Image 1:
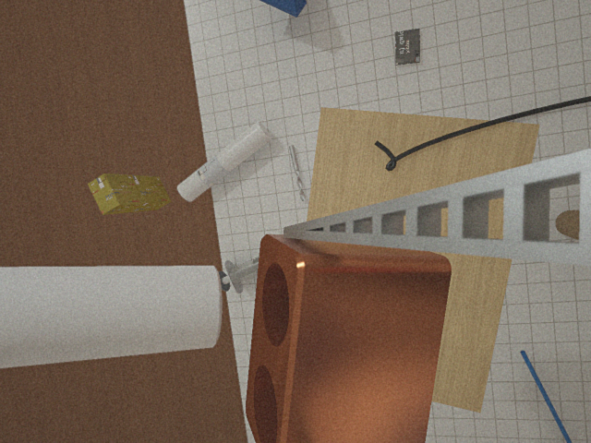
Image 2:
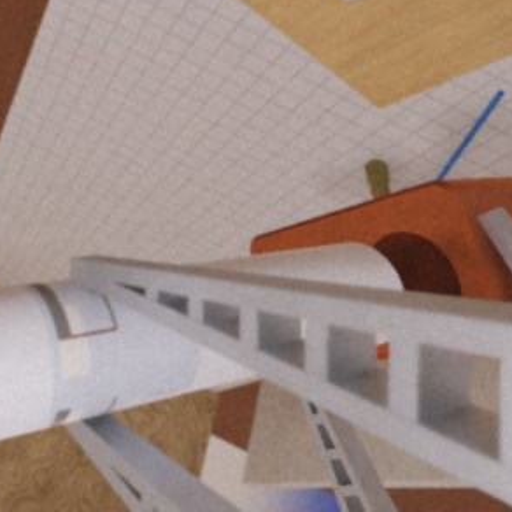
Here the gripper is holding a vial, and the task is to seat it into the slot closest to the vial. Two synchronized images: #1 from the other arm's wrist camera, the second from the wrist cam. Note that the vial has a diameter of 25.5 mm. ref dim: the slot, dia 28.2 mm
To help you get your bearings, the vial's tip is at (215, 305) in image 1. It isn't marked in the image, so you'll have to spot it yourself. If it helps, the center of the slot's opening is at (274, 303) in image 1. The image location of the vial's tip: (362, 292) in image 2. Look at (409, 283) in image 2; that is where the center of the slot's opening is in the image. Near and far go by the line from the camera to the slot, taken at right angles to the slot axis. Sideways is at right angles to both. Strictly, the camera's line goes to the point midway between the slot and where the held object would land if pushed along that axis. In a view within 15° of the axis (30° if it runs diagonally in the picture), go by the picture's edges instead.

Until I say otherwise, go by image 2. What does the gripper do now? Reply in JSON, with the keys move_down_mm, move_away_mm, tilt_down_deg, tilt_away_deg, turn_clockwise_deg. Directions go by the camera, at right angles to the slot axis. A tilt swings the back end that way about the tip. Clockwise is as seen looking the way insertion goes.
{"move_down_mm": -0.1, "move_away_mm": 0.3, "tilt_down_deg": -1, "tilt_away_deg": 0, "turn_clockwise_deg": 0}
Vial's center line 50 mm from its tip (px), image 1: (25, 314)
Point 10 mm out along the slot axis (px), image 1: (246, 304)
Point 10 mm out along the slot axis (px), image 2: (386, 287)
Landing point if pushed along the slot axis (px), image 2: (410, 283)
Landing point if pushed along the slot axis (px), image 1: (274, 302)
